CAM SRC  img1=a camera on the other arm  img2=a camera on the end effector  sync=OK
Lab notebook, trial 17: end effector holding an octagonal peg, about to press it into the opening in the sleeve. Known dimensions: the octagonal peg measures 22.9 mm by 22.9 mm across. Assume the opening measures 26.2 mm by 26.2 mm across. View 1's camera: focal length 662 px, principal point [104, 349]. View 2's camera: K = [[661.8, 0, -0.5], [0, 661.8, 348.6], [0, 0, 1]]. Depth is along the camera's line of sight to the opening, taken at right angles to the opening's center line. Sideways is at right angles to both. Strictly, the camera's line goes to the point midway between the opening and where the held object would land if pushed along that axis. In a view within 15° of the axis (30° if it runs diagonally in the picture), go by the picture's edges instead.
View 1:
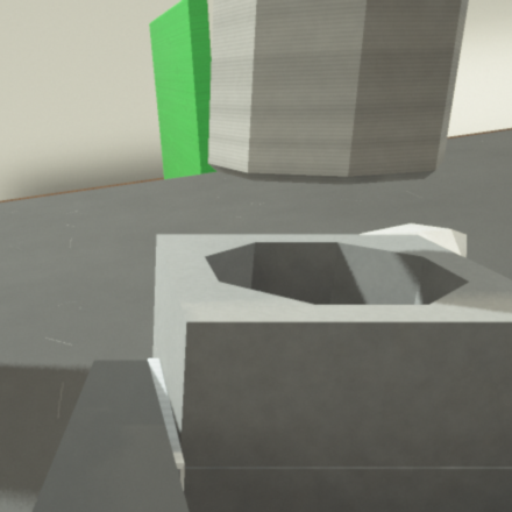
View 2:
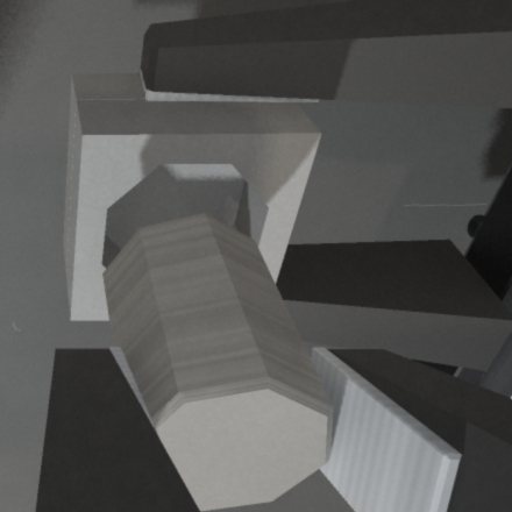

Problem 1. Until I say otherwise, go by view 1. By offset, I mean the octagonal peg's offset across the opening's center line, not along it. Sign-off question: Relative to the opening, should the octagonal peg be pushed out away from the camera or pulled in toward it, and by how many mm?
In toward the camera, 1.7 mm

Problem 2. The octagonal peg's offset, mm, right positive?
-1.8 mm

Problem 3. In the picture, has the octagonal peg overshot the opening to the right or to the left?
It has overshot to the left.

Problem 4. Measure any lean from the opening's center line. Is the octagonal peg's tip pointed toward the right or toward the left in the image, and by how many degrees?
Toward the right, 2°

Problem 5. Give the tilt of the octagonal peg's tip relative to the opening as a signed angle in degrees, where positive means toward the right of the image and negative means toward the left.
+2°
